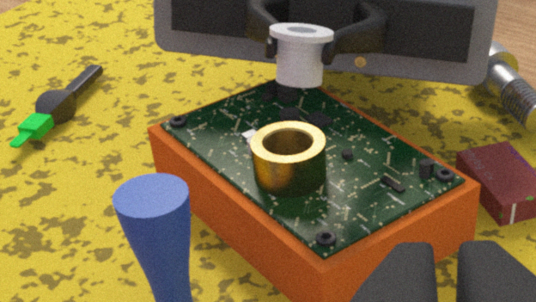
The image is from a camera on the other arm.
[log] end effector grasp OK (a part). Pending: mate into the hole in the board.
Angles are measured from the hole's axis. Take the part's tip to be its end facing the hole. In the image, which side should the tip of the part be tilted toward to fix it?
Right
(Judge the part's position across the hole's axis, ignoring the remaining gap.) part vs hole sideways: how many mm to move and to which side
5 mm, left
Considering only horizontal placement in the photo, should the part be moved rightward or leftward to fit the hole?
It should be moved leftward.
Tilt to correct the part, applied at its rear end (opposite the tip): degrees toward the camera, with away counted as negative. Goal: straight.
13.6°
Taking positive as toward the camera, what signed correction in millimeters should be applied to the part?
+3 mm
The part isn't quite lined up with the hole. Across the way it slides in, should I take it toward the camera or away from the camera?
toward
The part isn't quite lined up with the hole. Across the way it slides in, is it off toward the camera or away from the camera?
away
